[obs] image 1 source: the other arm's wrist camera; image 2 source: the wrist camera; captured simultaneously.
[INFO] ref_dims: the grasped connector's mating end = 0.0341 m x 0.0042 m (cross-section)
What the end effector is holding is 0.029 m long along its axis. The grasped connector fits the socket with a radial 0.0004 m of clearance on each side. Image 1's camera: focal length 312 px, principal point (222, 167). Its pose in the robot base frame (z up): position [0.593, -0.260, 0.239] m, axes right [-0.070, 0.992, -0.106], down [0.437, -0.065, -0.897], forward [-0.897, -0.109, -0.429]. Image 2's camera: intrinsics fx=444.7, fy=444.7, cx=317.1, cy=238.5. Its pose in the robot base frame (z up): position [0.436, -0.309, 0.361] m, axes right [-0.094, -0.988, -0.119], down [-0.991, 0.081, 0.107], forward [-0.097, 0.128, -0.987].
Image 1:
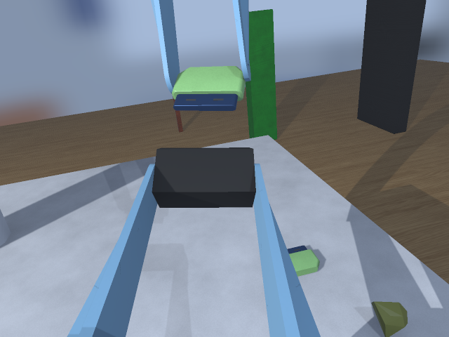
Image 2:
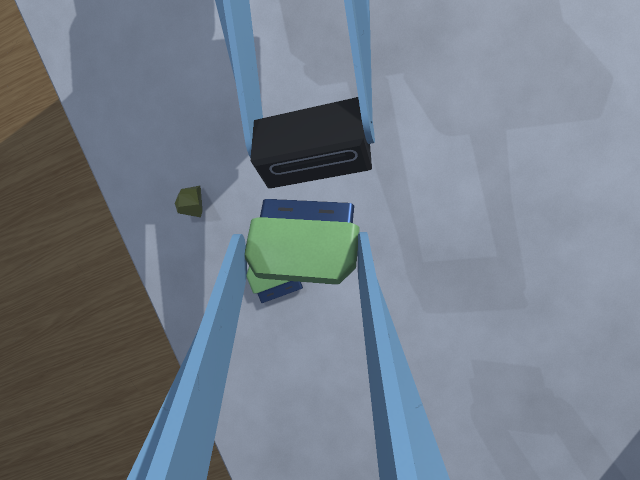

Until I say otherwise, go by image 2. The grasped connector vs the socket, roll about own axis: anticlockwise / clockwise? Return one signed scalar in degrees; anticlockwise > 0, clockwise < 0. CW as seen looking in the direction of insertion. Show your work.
Across its leading end, its midline runs from (264, 200) to (353, 205)
Matched to the socket, that would run from (266, 204) to (352, 201)
So it's rolled about 9° clockwise
Final answer: -9
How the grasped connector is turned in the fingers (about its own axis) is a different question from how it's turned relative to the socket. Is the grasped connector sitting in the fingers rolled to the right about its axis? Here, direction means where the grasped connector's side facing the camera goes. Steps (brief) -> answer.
Across its leading end, its midline runs from (264, 200) to (353, 205)
Square in the fingers, that would run from (263, 198) to (353, 207)
So it's rolled about 6° to the left
Final answer: No
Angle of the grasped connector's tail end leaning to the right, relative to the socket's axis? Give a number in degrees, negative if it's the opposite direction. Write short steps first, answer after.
Leading end at (308, 203)
20 mm back along its center line: (300, 253)
If it were straight, that would be at (307, 251)
The difference has a component of 7.3 px to the left
At about 2.88 px/mm, that's 7.3 / 2.88 = 2.5 mm
Its tail end leans asin(2.5 / 20) = 7° that way, so its leading end points to the right
Final answer: -7
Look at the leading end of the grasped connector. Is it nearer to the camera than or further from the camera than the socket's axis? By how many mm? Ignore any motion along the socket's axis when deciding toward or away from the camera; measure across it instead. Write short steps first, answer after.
Image 2: leading end at (308, 203), socket at (312, 162)
Image 1: leading end at (203, 108), socket at (203, 152)
Let g be the gap along the axis, d the offset away from image 2's camera, and s the offset to the right in image 2
s ≈ -1.7 mm
In image 2 it looks 14.7 mm out along the axis: 0.77 g + 0.64 d = 14.7
In image 1 it looks 23.1 mm out along the axis: 0.86 g - 0.48 d - 0.18 s = 23.1
Solving: g = 23.5 mm, d = -5.3 mm
Final answer: Nearer, 5.3 mm
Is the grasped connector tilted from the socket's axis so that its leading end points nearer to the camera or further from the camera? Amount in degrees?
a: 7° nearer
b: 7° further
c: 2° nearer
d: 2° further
a
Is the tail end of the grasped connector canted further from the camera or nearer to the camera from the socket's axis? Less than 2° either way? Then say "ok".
Further
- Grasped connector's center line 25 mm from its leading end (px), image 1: (211, 75)
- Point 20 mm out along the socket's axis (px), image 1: (204, 120)
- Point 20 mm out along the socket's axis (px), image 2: (312, 203)
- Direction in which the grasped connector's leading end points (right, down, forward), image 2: [0.12, -0.91, 0.40]
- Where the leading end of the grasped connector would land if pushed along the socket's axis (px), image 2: (308, 153)
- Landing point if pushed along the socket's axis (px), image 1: (202, 146)
